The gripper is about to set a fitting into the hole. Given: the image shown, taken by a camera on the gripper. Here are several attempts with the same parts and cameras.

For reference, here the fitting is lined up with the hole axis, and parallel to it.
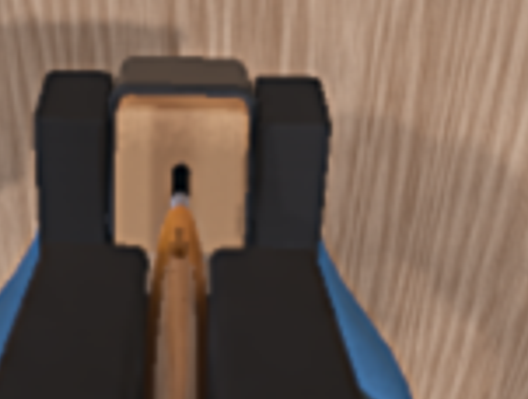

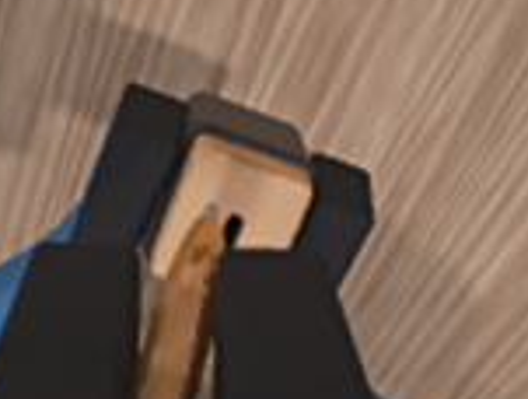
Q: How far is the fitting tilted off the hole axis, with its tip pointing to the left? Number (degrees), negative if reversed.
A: -4.4
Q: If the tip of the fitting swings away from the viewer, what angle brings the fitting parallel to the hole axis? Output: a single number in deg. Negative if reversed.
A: -2.4
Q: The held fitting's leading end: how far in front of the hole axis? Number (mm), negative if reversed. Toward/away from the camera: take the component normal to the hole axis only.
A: 7.4
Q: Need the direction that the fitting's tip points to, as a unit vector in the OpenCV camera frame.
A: [0.09, -0.18, 0.98]
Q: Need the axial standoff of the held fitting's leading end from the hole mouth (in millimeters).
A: 17.5

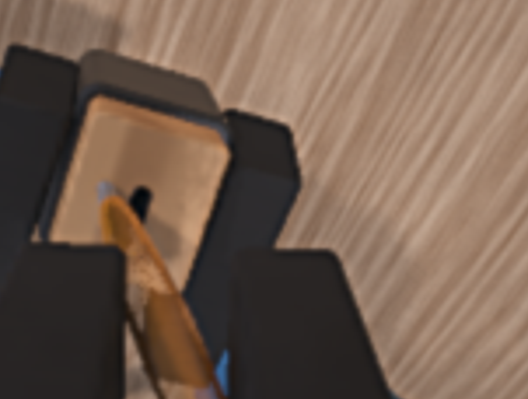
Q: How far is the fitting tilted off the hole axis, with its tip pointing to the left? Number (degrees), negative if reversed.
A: 6.2
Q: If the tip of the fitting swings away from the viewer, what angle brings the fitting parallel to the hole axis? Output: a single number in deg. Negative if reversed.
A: 2.7
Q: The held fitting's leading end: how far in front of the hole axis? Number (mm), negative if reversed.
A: 1.5
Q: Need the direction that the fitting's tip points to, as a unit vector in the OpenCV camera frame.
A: [-0.20, -0.27, 0.94]
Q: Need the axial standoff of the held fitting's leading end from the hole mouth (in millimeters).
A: 0.3

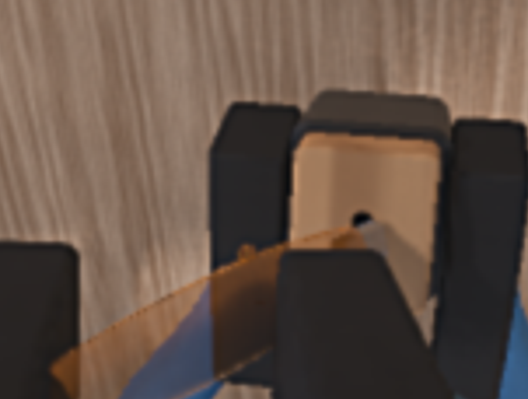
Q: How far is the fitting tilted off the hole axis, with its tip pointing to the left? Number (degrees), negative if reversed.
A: -20.4
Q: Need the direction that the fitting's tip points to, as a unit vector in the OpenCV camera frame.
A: [0.55, -0.12, 0.82]
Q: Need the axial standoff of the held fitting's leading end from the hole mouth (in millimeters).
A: 1.4

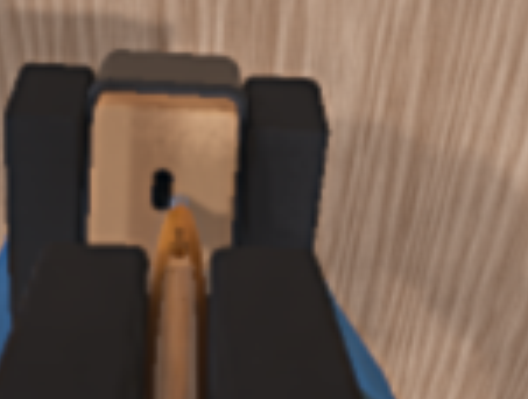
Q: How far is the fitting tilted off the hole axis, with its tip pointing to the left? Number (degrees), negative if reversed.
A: 0.0
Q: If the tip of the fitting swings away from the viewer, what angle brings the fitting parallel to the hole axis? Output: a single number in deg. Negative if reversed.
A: 0.0
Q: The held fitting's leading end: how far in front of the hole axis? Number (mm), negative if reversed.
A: -2.3
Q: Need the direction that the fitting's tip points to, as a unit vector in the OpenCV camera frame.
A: [0.01, -0.21, 0.98]
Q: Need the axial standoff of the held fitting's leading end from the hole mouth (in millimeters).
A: 0.2

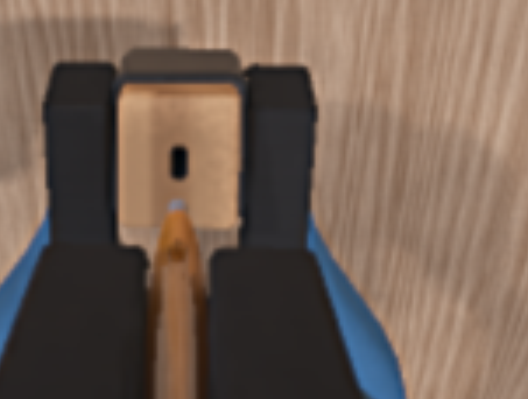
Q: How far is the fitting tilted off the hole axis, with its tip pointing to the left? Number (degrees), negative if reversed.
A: 0.4
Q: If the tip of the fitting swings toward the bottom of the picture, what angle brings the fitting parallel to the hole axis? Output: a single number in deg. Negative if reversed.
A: -1.3
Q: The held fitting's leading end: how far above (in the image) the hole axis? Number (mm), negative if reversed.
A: 0.0
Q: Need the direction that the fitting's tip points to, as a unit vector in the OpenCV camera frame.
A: [0.00, -0.19, 0.98]
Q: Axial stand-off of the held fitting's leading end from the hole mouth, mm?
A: Can't tell exactly from nearly end-on: about 17 to 32 mm. A look from the side would help.

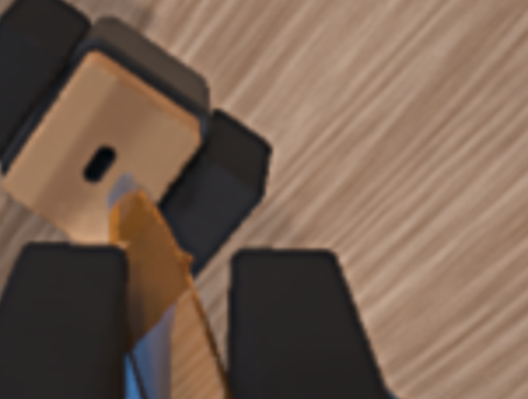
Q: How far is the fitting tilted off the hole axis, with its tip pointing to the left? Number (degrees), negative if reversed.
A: 11.1
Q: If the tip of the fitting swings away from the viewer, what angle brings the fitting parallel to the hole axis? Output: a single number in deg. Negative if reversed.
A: 3.1
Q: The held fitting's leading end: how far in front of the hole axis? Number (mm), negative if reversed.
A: -1.3
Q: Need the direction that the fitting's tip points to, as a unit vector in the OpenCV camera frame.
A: [-0.16, -0.30, 0.94]
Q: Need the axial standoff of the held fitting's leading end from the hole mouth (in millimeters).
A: 3.0
